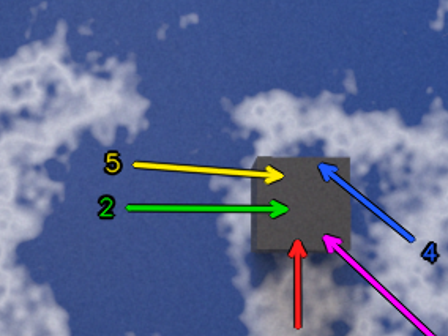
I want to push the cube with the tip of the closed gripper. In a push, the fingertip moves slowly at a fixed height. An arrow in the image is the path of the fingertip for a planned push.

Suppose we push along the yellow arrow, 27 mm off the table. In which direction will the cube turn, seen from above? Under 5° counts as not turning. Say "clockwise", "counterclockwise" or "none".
clockwise
